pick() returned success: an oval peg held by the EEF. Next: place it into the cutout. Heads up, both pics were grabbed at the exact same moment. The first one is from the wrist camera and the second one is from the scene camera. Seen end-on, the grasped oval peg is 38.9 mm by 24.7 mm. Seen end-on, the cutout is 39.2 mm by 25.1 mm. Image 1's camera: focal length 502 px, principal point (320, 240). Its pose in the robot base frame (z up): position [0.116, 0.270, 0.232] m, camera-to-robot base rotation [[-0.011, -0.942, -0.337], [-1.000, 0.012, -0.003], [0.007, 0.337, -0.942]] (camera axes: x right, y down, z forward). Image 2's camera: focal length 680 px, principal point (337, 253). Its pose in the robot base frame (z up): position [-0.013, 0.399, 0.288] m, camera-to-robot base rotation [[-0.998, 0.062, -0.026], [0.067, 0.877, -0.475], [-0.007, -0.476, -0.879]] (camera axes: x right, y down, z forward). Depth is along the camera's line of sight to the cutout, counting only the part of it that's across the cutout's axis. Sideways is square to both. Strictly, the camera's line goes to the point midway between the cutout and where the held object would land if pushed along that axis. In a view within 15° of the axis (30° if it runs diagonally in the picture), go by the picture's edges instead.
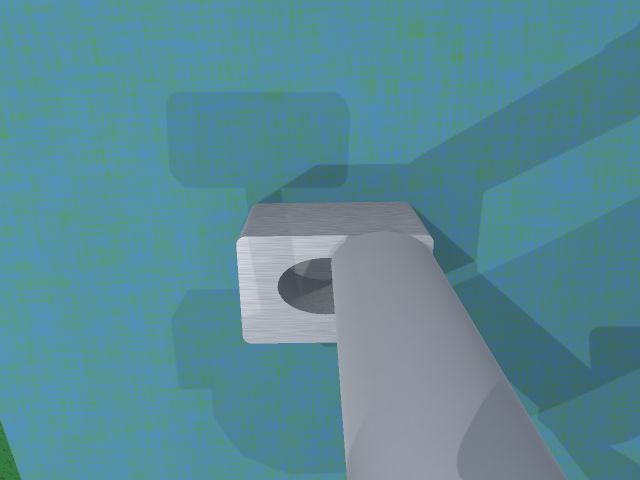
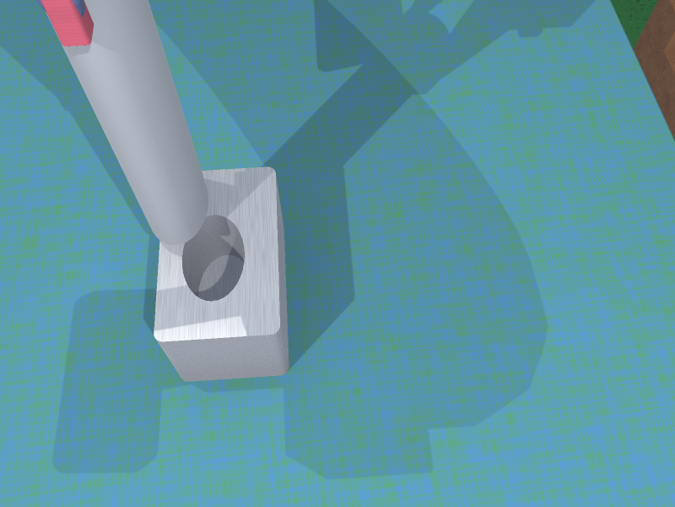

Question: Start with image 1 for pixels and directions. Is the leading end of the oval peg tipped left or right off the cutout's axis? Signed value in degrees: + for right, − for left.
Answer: 0.0

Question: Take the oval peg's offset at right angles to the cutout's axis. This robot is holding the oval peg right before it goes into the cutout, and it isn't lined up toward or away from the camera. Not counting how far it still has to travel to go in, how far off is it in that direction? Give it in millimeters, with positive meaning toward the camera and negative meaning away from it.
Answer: +9.7 mm
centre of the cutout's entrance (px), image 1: (325, 286)
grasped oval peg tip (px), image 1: (382, 262)
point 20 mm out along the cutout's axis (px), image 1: (326, 309)
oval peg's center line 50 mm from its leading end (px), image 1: (403, 327)
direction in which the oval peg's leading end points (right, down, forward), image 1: [-0.01, -0.34, 0.94]
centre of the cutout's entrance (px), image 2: (213, 256)
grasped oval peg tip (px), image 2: (177, 203)
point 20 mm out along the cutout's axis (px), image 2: (204, 231)
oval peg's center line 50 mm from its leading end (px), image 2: (146, 124)
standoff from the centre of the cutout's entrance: 0.0076 m
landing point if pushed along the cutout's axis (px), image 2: (181, 213)
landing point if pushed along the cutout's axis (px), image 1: (379, 254)
